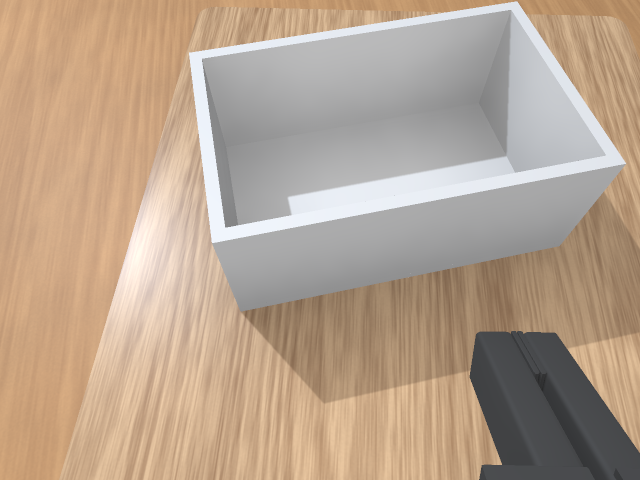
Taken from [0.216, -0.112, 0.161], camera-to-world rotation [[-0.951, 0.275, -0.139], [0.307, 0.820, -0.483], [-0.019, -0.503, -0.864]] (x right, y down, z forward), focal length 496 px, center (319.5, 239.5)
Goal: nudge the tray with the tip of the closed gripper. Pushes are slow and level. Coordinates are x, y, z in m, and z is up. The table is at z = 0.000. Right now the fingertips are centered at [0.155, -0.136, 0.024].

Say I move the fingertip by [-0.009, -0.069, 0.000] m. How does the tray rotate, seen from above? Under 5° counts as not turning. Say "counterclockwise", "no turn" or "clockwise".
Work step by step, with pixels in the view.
The push goes from [511, 355] to [436, 161].
In the view, it goes mostly up.
The center of mass is at [380, 163]. Projected to the push's height, it's at [381, 152].
The push's line passes right of the center of mass.
Pushing up, right of the center of mass, turns it counterclockwise.
Answer: counterclockwise

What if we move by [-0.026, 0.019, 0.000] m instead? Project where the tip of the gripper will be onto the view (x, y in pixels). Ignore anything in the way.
[634, 392]

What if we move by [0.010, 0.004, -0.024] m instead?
[465, 400]

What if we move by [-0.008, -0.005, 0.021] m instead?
[558, 300]

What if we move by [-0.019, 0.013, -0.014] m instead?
[577, 389]
